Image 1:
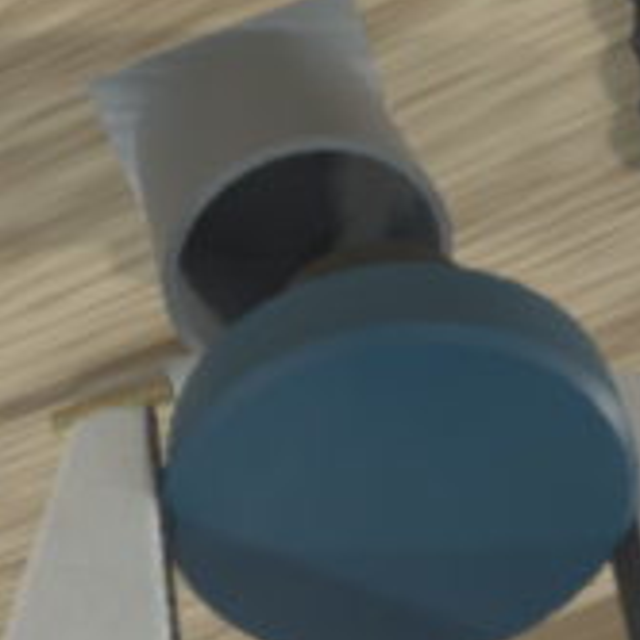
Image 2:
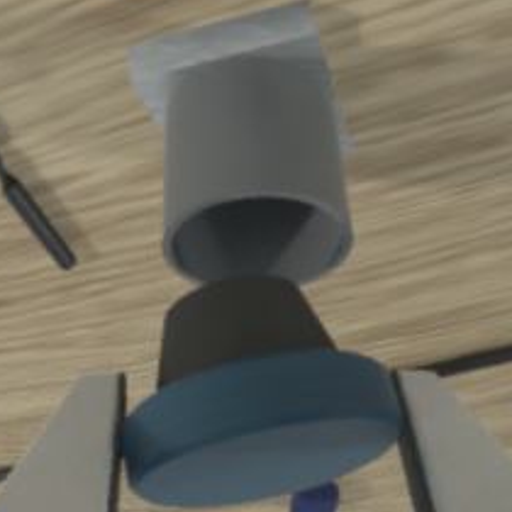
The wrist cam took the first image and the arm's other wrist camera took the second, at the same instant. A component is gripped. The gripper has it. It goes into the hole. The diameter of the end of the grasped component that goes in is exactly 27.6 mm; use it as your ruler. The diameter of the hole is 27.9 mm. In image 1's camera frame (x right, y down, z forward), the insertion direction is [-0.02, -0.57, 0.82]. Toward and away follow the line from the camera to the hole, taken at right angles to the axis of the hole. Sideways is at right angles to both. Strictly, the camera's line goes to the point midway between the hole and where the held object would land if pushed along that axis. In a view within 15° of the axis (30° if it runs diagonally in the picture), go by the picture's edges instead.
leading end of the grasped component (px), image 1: (379, 335)
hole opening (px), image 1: (310, 270)
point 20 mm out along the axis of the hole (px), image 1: (358, 394)
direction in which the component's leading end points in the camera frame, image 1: [0.15, -0.58, 0.80]
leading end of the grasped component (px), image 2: (233, 311)
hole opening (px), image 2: (257, 248)
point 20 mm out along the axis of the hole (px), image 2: (264, 363)
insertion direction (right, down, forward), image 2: [0.01, -0.79, 0.61]
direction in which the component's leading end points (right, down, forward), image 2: [-0.16, -0.77, 0.61]
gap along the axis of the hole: 11.4 mm
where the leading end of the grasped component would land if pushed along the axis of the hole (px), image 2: (231, 247)
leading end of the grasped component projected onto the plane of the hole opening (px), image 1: (350, 269)
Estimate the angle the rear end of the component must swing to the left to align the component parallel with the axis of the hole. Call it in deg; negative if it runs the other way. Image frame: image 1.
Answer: -9
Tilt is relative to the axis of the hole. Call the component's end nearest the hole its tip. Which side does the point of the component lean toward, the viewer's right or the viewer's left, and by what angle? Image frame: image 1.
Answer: The viewer's right, 9°
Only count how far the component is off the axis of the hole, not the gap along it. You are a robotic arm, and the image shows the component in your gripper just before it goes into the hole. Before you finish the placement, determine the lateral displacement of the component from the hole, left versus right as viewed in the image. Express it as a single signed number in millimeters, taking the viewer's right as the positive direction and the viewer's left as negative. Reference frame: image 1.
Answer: +3.8 mm
